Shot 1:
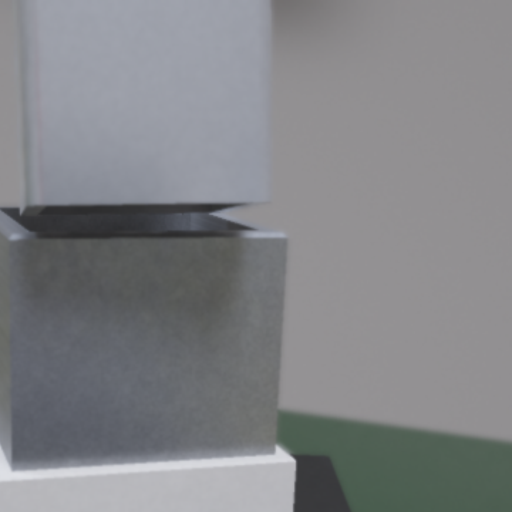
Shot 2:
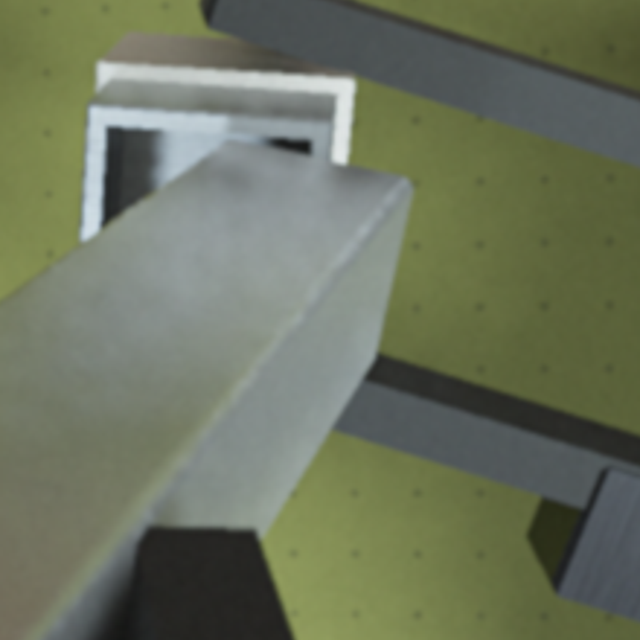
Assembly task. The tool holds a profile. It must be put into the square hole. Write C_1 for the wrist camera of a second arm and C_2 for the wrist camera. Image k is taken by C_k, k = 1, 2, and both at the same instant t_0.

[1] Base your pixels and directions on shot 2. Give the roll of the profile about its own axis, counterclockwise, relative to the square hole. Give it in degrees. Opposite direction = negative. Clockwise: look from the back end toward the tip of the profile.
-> -7
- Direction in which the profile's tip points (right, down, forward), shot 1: [0.02, 0.99, 0.14]
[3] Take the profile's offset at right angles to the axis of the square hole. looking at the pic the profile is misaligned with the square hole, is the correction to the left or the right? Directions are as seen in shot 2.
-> to the left
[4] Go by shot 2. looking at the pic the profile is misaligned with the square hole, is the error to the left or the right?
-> to the right
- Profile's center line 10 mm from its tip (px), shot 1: (134, 92)
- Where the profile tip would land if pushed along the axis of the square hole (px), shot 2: (297, 249)
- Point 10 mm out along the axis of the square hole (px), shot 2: (193, 253)
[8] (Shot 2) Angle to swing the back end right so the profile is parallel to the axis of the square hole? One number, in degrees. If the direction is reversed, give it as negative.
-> +8
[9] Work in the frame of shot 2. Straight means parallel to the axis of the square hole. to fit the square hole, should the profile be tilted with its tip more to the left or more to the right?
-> left
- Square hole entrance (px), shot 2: (200, 234)
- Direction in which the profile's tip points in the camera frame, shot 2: [0.31, -0.28, 0.91]
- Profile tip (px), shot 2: (296, 253)
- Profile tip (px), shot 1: (136, 209)
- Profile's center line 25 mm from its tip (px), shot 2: (247, 307)
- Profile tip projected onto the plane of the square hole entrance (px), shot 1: (136, 230)
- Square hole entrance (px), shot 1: (119, 218)
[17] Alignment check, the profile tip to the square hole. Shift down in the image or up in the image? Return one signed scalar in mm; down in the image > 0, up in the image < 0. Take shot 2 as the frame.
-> -1
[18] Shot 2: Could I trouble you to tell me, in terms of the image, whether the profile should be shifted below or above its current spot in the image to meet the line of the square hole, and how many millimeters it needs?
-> Above, 1 mm
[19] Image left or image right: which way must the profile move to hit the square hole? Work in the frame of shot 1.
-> Image left
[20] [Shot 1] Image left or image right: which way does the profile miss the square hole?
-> Image right
